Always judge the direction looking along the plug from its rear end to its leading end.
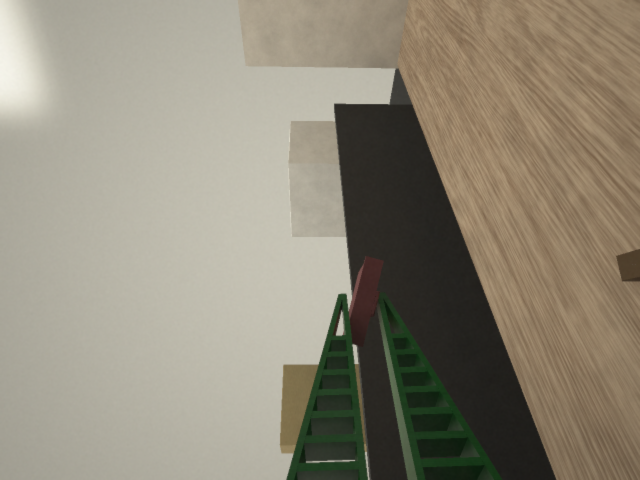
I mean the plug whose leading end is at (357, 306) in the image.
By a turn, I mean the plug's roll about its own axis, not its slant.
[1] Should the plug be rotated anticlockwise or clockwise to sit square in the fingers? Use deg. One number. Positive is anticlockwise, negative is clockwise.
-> 17.4
